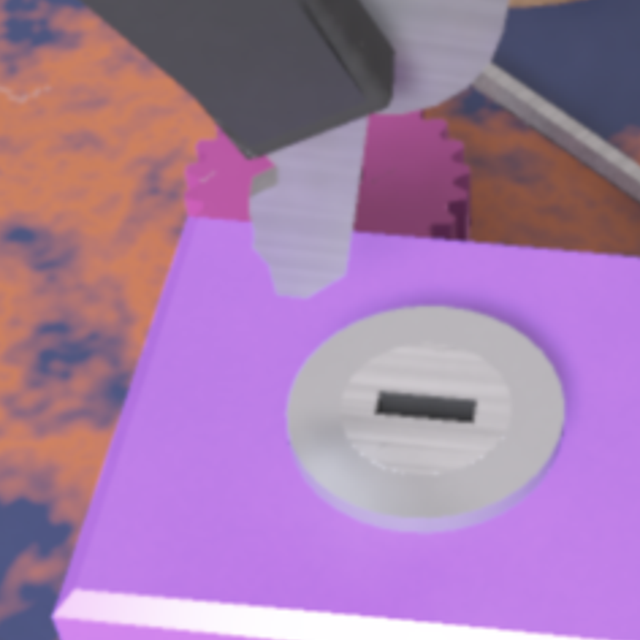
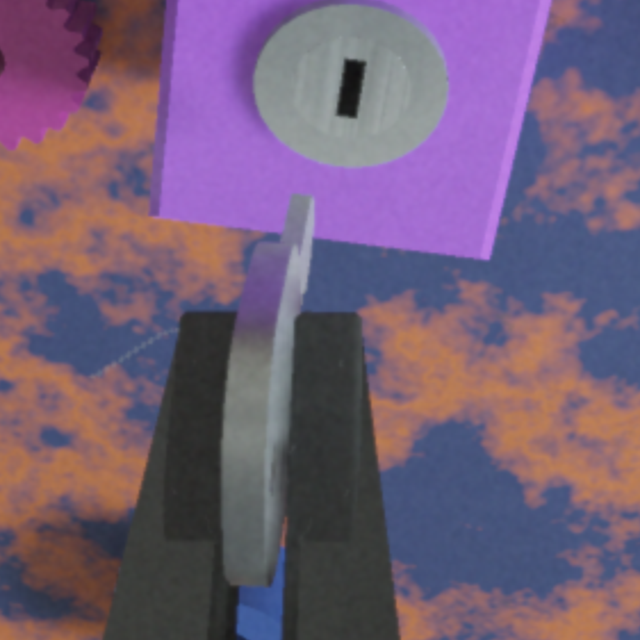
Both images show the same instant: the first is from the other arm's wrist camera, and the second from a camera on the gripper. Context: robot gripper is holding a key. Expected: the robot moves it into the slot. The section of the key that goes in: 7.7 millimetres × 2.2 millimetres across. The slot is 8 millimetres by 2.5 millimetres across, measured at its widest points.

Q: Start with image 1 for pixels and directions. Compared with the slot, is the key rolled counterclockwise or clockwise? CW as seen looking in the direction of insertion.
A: counterclockwise

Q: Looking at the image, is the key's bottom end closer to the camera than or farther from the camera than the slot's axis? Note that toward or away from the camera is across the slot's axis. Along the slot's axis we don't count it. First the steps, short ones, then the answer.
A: Image 1: tip at [292, 286], slot at [426, 407]
Image 2: tip at [304, 211], slot at [350, 88]
Let g be the gap along the axis, d the offset away from image 1's camera, and s the offset to the right in image 1
s ≈ -9.4 mm
In image 1 it looks 10.0 mm out along the axis: 0.64 g + 0.76 d + 0.04 s = 10.0
In image 2 it looks -4.3 mm across the axis (right is positive): -0.99 d - 0.16 s = -4.3
Solving: g = 9.3 mm, d = 5.9 mm
=> farther

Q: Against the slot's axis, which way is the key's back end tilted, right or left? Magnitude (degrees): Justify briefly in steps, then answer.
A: Tip at [292, 286]
10 mm back along its center line: [303, 189]
If it were straight, that would be at [279, 190]
The difference has a component of 24.2 px right
At about 13.84 px/mm, that's 24.2 / 13.84 = 1.7 mm
Its back end leans asin(1.7 / 10) = 10° that way, so its tip points left
=> 10° right

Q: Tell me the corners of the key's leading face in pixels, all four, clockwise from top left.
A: [278, 274], [308, 277], [306, 298], [276, 294]

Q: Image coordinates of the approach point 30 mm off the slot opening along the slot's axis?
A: [408, 118]

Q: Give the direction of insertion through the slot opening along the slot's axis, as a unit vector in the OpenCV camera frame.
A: [-0.04, 0.62, 0.78]

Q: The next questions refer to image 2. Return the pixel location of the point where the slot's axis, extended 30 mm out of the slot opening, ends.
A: [338, 282]

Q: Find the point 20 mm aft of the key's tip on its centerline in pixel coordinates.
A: [281, 324]

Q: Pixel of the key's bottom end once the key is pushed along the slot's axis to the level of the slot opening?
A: [309, 159]

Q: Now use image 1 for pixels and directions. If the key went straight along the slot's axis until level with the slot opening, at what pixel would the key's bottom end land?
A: [303, 363]

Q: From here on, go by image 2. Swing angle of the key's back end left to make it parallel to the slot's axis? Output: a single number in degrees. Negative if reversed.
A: -3

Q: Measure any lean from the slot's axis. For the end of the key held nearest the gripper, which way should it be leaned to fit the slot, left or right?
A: right
